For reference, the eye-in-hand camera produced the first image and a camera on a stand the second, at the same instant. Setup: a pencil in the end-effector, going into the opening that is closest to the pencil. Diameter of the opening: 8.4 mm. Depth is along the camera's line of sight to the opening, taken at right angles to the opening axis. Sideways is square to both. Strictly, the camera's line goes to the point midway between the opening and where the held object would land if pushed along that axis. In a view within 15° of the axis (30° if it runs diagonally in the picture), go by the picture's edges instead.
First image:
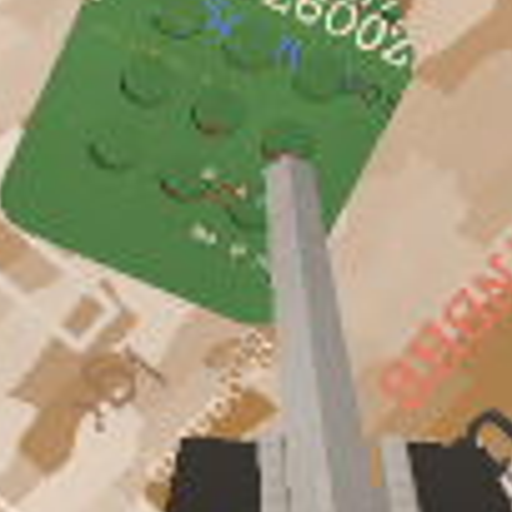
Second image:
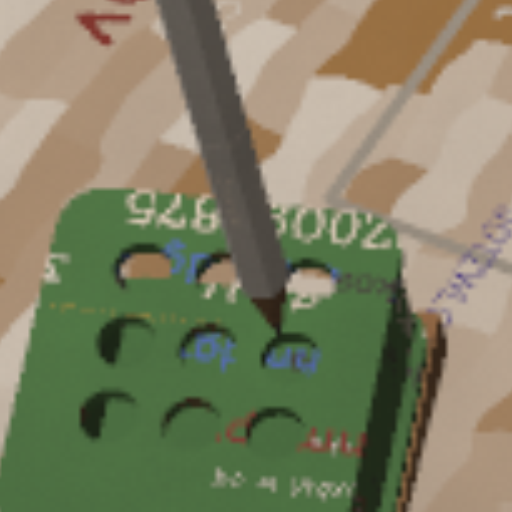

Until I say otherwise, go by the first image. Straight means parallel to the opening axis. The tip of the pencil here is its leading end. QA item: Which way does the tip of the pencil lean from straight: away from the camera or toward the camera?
The tip leans 3° away from the camera.

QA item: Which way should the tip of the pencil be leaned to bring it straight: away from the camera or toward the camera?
The tip should be leaned 3° toward the camera.

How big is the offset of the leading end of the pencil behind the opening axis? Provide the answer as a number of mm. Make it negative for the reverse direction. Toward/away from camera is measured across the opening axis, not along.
-0.8

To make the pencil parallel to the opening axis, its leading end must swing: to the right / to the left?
Right

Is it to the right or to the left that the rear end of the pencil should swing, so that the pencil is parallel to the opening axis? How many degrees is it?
2 deg left

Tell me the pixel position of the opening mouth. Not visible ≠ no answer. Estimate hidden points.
(287, 143)

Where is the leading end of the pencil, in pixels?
(285, 152)

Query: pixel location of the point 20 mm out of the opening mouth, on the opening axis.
(287, 186)

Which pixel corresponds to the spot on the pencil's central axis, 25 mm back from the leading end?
(291, 201)

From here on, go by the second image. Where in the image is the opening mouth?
(290, 358)

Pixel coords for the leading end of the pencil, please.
(278, 332)

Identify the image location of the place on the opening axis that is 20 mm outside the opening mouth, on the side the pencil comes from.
(267, 294)

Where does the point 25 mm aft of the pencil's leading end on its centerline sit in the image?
(252, 239)

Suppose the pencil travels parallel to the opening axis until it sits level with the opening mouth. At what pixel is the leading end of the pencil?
(286, 354)

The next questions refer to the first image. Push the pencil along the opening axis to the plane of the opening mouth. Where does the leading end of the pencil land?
(285, 138)
